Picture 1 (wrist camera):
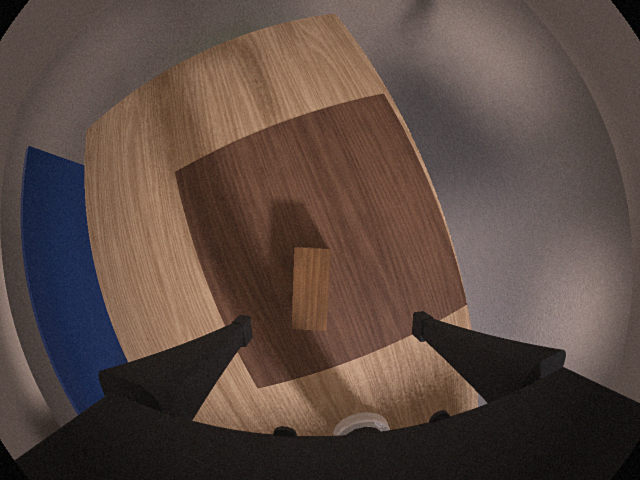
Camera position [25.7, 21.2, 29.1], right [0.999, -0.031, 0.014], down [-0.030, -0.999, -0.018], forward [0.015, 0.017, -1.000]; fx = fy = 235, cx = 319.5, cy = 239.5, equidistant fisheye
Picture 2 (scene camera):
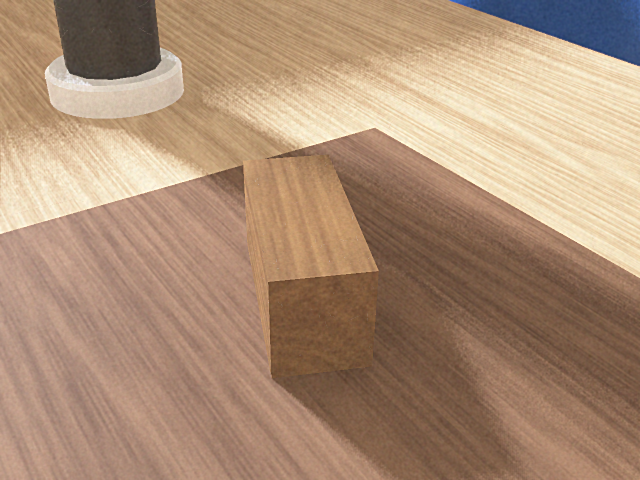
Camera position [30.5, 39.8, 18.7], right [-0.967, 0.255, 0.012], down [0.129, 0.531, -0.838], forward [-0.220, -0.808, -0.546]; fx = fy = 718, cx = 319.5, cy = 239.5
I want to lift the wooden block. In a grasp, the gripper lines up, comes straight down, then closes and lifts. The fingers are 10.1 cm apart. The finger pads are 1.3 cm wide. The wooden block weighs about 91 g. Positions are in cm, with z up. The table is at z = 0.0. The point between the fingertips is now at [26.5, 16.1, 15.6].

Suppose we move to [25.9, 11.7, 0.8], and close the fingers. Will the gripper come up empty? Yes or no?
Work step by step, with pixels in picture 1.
Open fingertips: [280, 320] and [360, 319]
Their height above the table: 0.8 cm
Way in: clear.
The fingers overlap it by 3.6 cm from their tips.
Width at the pads: 3.7 cm
Once gripped, the pads press on it head-on.
Weight: about 91 g
Center of mass: [311, 286], 4.4 cm horizontally from the middle of where it's gripped
The pads can hold that.
Answer: No
